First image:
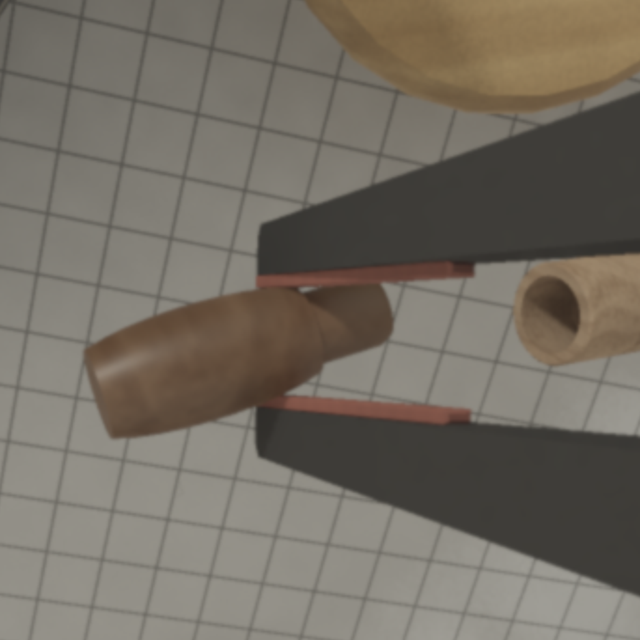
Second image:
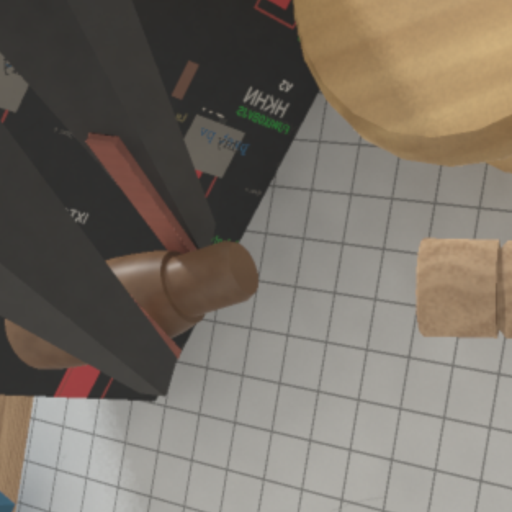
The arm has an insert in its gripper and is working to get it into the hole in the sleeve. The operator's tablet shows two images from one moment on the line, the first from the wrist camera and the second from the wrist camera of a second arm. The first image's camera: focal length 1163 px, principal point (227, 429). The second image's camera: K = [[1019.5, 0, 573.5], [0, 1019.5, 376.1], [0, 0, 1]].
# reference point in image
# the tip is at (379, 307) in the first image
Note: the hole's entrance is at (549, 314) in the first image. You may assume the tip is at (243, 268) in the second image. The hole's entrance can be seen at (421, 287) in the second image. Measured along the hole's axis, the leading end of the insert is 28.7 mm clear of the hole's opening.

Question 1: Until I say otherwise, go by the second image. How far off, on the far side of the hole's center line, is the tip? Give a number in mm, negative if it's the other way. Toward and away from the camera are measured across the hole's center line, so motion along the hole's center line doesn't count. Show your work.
The second image: tip at (243, 268), hole at (421, 287)
The first image: tip at (379, 307), hole at (549, 314)
Let g be the gap along the axis, d the offset away from the second image's camera, and s the offset downward in the second image
s ≈ -2.3 mm
In the second image it looks 27.9 mm out along the axis: 0.99 g - 0.12 d = 27.9
In the first image it looks 21.7 mm out along the axis: 0.68 g + 0.63 d + 0.37 s = 21.7
Solving: g = 28.8 mm, d = 4.8 mm
Answer: +4.8

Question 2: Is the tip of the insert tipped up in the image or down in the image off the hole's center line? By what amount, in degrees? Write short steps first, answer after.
Tip at (243, 268)
10 mm back along its center line: (188, 285)
If it were straight, that would be at (180, 267)
The difference has a component of 18.4 px down in the image
At about 6.31 px/mm, that's 18.4 / 6.31 = 2.9 mm
Its back end leans asin(2.9 / 10) = 17° that way, so its tip points up in the image
Answer: 17° up

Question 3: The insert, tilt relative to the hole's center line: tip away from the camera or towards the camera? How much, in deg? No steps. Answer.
12° towards
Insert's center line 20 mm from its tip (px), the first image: (241, 350)
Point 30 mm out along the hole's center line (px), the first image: (389, 338)
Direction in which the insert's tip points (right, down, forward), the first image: [0.93, -0.30, 0.19]
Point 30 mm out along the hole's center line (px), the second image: (226, 282)
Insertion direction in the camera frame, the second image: [1.00, 0.02, 0.03]
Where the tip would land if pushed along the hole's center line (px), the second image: (425, 273)
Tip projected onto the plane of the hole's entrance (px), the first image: (531, 287)
